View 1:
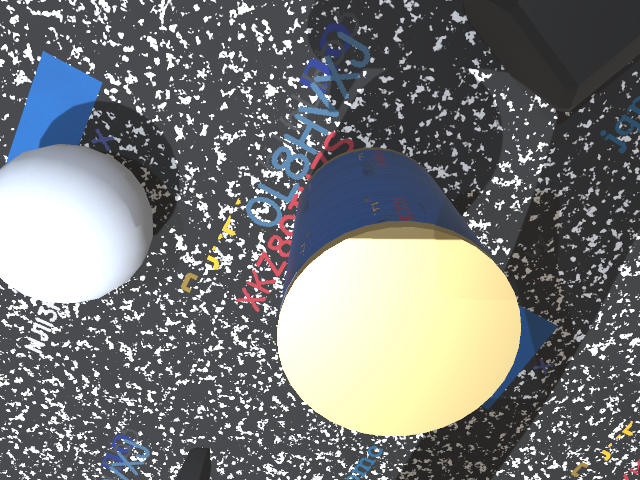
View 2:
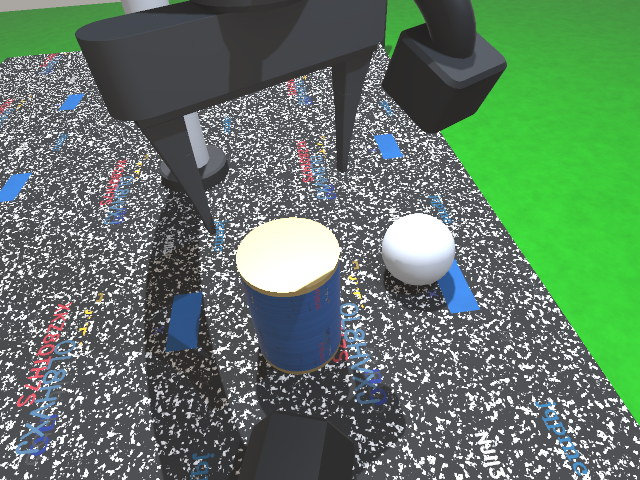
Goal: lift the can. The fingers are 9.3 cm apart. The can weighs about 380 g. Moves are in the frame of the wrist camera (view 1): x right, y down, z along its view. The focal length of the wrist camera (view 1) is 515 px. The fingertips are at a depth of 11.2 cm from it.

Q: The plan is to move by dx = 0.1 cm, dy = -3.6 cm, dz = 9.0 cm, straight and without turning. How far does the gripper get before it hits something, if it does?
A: All the way

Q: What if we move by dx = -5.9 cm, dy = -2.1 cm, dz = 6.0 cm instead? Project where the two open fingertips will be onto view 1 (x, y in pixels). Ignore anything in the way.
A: (72, 319) and (351, 321)

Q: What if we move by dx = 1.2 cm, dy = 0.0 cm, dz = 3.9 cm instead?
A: (281, 401) and (599, 404)
